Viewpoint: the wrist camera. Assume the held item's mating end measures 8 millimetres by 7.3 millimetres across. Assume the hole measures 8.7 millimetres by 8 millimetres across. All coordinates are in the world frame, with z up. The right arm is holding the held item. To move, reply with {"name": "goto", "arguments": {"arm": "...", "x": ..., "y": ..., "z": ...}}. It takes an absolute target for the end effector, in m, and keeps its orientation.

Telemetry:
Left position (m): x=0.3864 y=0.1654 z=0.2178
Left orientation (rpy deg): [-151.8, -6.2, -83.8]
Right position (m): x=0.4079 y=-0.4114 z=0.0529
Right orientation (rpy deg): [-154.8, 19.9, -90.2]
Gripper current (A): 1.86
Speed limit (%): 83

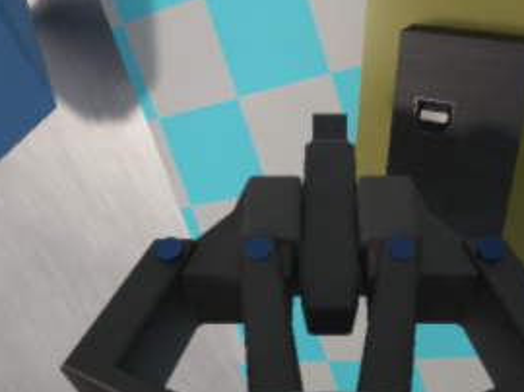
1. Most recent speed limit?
83%
